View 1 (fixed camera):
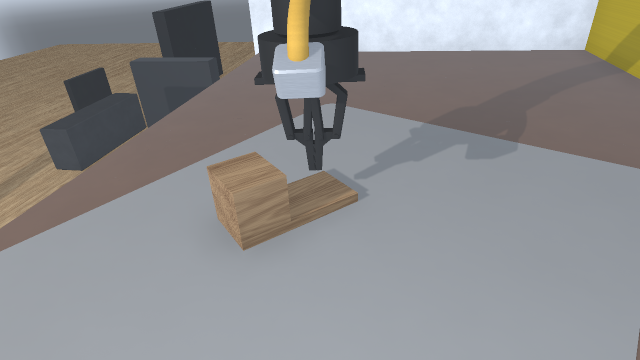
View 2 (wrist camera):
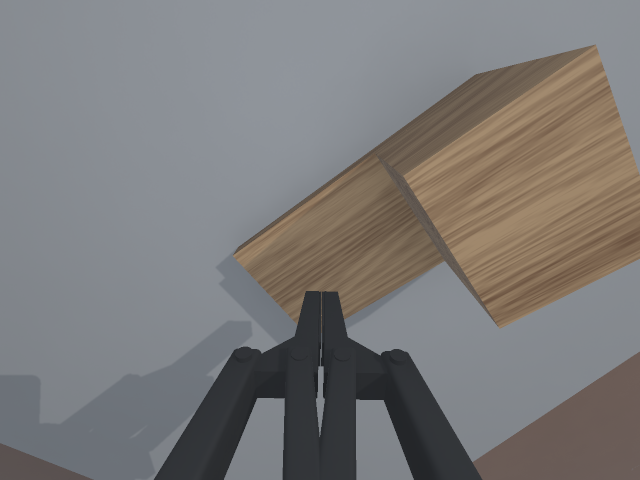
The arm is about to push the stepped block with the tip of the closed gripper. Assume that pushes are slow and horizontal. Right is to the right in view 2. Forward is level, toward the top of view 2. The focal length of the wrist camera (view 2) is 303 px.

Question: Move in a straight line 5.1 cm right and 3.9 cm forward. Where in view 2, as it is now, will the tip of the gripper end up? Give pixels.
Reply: (471, 207)

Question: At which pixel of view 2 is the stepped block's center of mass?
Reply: (446, 205)

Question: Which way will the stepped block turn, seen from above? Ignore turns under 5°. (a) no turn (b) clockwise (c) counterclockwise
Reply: a

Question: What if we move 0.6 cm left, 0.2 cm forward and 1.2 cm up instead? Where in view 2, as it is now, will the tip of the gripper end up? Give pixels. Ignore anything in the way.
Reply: (304, 317)
